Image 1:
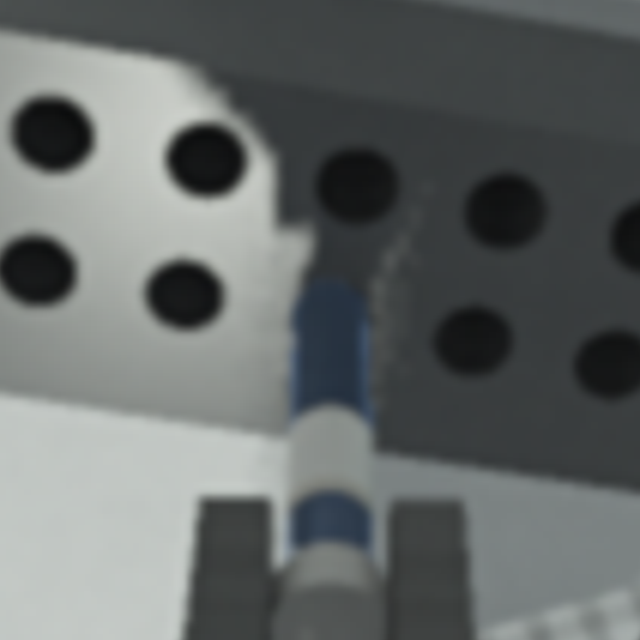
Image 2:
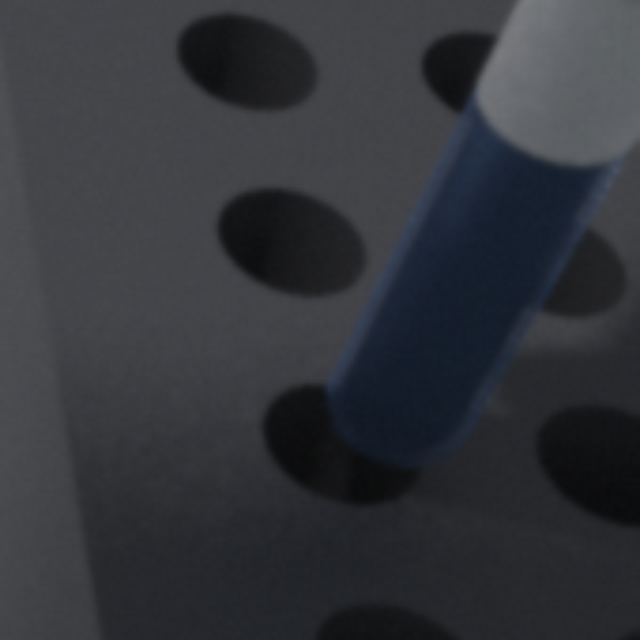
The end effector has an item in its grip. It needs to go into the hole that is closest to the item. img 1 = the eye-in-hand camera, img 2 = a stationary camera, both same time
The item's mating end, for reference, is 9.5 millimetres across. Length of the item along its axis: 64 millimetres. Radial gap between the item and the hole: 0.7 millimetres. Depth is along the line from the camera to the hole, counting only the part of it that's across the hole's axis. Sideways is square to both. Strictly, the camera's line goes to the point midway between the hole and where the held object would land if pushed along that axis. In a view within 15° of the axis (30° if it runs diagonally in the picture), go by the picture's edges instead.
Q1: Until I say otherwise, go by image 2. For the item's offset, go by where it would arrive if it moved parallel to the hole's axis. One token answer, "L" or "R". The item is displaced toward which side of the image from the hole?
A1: R
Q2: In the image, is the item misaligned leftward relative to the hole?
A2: No
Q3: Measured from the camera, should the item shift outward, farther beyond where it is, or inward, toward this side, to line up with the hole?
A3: Inward
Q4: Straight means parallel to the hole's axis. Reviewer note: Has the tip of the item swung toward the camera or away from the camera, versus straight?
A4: The tip has swung 1.8° away from the camera.
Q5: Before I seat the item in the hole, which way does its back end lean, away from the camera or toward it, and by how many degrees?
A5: Toward the camera, by 1.8 degrees.
